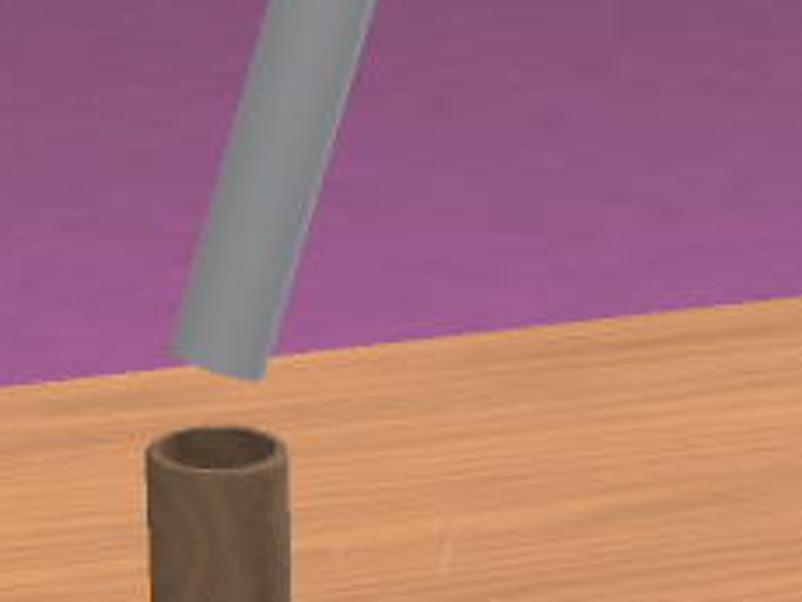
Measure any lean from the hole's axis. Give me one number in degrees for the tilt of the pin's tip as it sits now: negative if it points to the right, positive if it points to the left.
+18°
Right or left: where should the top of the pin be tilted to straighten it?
left
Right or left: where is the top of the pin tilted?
right
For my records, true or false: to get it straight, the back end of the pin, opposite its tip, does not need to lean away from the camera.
True
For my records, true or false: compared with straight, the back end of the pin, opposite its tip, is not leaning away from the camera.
False
